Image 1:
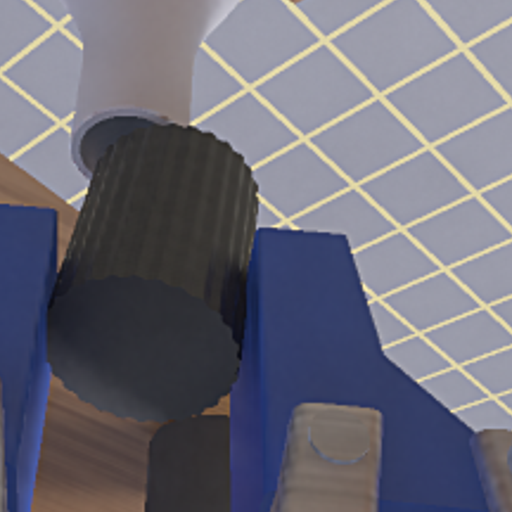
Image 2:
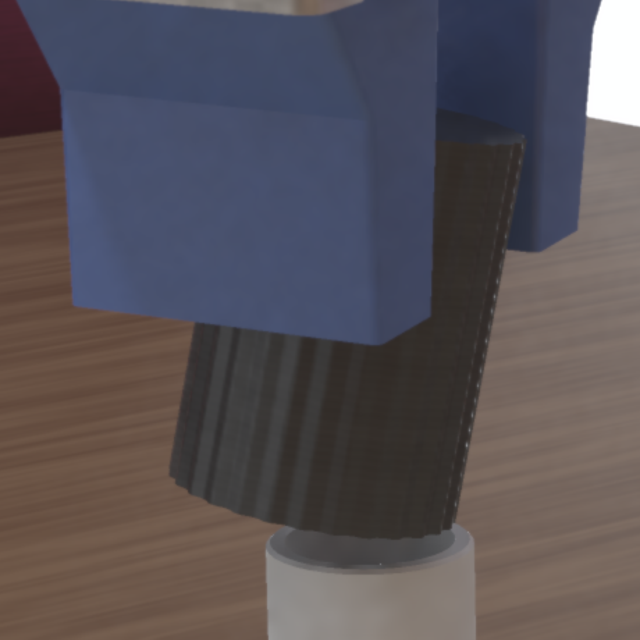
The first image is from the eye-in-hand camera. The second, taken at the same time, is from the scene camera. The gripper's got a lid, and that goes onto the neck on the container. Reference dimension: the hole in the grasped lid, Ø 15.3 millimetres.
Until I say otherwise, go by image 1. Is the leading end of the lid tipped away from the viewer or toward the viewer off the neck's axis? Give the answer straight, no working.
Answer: Away
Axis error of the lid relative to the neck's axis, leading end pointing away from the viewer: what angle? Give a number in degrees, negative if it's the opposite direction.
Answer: 10
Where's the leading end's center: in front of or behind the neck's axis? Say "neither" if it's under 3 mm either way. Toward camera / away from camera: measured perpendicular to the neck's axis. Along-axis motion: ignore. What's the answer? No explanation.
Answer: neither
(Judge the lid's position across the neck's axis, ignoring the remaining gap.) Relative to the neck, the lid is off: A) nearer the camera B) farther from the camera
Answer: B
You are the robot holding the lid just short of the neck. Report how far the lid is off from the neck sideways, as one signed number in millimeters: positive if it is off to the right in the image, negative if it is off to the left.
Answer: +5.6 mm
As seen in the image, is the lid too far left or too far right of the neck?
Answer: Too far right
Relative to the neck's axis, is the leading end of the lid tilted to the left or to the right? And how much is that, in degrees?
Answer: 6° right
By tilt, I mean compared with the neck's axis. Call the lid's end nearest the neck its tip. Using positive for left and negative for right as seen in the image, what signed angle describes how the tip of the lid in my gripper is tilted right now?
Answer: -6°
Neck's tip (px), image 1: (128, 152)
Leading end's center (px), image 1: (174, 194)
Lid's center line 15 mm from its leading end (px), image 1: (154, 279)
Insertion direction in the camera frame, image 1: [0.11, -0.73, 0.67]
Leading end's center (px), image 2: (312, 494)
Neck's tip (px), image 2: (369, 539)
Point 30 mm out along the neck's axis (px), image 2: (360, 97)
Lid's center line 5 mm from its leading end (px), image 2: (325, 420)
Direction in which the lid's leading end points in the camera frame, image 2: [-0.18, 0.98, 0.12]
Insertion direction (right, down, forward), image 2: [0.02, 0.99, 0.16]
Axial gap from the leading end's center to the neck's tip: 4.5 mm
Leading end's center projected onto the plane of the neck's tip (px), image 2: (313, 560)
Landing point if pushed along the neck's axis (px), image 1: (175, 167)
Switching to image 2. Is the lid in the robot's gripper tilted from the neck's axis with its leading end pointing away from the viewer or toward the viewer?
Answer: Toward
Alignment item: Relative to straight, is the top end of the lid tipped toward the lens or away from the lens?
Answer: The top end is tipped 2° away from the lens.
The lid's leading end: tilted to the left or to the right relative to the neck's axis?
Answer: Left
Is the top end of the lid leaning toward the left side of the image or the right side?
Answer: Right side
